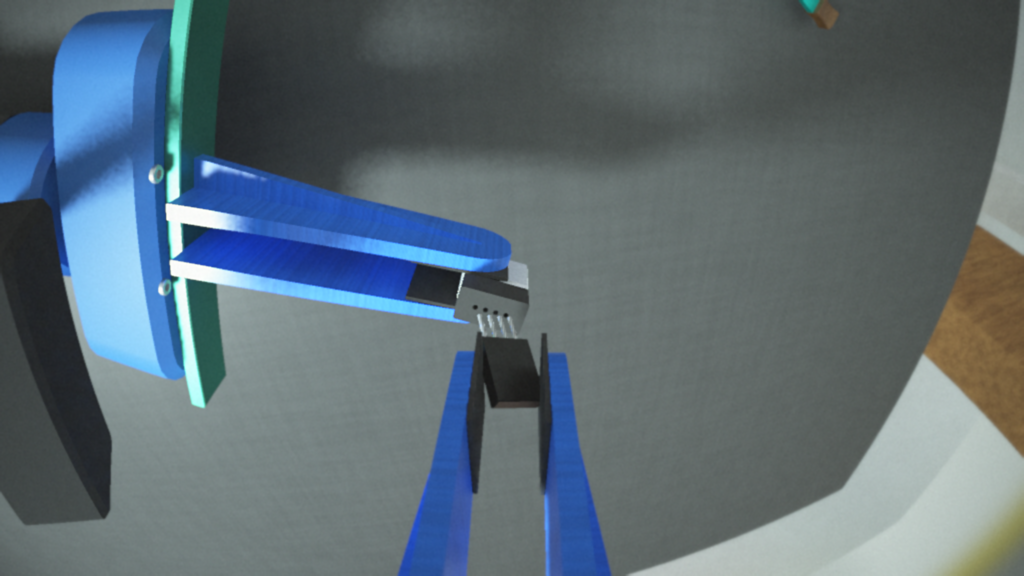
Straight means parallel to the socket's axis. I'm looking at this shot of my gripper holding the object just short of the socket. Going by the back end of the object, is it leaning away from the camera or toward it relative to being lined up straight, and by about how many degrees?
Away from the camera, 24°

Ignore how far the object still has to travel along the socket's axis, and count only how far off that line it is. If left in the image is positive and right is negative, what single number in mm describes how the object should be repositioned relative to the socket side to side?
+1.0 mm

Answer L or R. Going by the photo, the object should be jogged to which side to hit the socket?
L

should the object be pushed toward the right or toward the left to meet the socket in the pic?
toward the left

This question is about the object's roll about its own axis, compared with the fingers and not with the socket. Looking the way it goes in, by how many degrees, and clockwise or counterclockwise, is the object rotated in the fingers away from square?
It's rotated 27° clockwise away from square.

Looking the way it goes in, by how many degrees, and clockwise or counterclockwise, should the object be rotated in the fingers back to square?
It should be rotated 27° counterclockwise back to square.

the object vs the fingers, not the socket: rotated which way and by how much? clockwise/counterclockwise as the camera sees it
clockwise, 27°

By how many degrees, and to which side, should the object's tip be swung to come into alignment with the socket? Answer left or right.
16 degrees, right

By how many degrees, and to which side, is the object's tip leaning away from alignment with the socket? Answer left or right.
16 degrees, left

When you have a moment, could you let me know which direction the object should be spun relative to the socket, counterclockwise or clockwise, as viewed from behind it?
Counterclockwise

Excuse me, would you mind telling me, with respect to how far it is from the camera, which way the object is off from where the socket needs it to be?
Too near the camera

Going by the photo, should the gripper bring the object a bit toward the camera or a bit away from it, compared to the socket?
A bit away from the camera, 2.5 mm.
